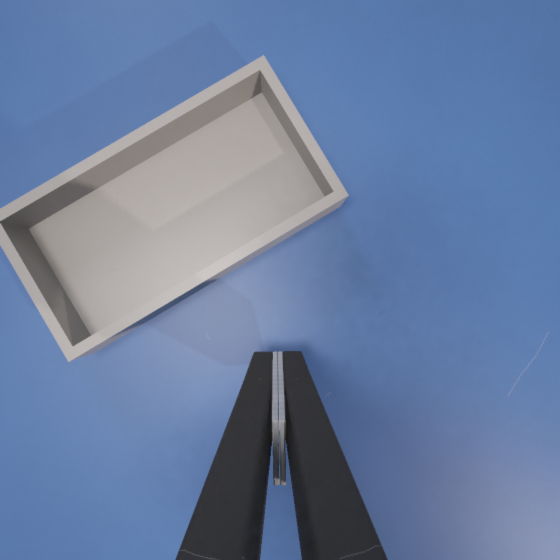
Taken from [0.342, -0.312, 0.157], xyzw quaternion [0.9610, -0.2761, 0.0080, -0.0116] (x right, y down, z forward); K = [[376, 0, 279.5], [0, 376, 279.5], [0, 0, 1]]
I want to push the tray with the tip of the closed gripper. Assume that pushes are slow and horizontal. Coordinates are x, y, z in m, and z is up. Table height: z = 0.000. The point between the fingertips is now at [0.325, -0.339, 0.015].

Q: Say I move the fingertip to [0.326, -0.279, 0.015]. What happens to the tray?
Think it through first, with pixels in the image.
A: The push goes from [278, 376] to [194, 238].
In the image, it goes mostly up.
The center of mass is at [176, 213]. Projected to the push's height, it's at [171, 209].
The push's line passes through the center of mass.
Pushing up, through the center of mass, slides it with almost no turn.
Answer: It slides along with almost no turn.

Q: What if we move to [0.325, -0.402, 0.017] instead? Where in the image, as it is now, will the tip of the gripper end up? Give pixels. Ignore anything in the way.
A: [368, 522]

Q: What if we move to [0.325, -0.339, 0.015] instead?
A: [277, 375]
